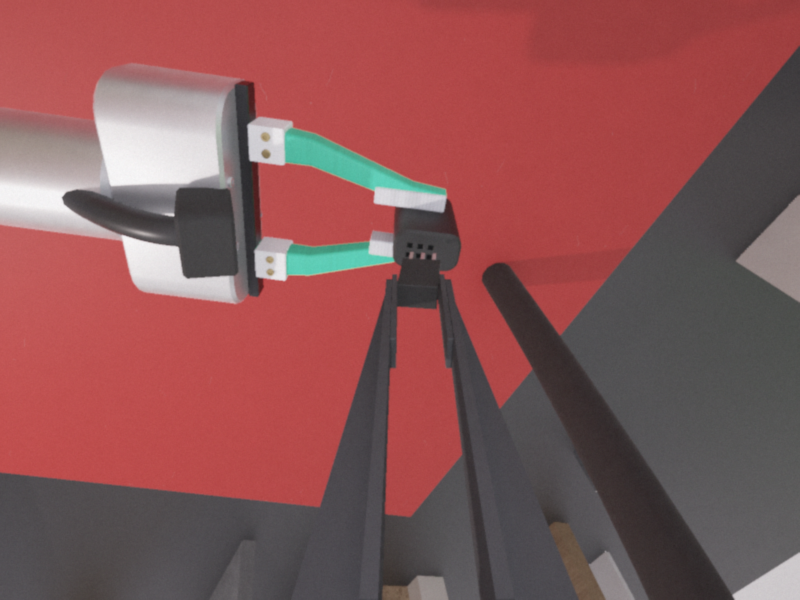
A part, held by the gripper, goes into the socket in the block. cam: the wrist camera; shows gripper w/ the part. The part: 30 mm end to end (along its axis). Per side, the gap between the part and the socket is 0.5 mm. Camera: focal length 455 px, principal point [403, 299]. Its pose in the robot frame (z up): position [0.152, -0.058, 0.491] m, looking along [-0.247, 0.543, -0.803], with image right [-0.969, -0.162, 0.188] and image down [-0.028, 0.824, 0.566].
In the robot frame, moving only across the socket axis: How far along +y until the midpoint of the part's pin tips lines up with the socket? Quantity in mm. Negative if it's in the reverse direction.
3

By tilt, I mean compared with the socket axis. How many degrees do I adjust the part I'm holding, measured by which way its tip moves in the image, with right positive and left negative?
-6.7°

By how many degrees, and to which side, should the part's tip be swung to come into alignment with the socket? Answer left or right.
6.7 degrees, left

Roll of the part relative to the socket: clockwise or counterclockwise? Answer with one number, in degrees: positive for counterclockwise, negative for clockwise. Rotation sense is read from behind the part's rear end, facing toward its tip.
7.4

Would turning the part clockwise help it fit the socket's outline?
Yes.

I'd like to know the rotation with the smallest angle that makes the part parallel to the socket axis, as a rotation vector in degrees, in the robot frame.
[3, -6, -1]

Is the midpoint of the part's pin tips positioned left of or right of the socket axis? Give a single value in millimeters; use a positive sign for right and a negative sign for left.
1

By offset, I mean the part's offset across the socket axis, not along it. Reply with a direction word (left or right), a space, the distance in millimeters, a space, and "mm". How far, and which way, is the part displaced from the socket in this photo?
right 1 mm

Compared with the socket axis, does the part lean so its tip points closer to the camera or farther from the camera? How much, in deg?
Closer, 1.5°

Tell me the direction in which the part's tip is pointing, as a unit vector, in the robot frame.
[-0.29, -0.05, -0.95]

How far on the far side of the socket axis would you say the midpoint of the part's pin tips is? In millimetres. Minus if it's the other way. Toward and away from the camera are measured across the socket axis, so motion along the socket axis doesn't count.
-3

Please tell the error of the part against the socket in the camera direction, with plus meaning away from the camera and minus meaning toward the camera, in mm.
-3 mm

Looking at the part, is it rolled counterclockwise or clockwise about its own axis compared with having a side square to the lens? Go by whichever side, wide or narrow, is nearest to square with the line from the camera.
Counterclockwise

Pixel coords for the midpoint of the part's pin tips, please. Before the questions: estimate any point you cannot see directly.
[423, 259]

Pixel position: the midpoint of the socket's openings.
[419, 251]

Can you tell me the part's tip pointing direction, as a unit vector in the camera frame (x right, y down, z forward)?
[0.11, -0.58, 0.81]

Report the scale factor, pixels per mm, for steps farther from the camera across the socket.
1.9

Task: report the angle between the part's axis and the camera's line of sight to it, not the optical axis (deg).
30.5°

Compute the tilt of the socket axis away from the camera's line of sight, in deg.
27.4°

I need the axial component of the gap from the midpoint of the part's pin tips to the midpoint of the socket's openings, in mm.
13 mm

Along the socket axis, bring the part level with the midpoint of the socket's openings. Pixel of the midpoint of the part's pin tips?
[422, 246]
